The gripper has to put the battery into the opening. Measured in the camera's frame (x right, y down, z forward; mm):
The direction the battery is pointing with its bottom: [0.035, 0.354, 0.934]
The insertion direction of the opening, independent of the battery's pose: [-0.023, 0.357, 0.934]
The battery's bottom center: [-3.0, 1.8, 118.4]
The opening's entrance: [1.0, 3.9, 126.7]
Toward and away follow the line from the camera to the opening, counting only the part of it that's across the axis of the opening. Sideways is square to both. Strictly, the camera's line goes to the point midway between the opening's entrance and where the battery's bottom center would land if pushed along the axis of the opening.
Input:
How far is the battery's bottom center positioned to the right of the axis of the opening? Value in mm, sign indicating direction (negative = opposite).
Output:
-4.1
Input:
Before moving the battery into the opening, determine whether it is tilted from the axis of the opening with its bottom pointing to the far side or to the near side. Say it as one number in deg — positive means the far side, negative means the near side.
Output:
0
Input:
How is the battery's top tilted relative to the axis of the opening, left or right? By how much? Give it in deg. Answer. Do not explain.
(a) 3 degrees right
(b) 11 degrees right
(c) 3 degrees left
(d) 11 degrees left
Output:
c
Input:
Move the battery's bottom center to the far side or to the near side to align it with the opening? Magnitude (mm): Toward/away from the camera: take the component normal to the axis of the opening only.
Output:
1.1 mm to the far side
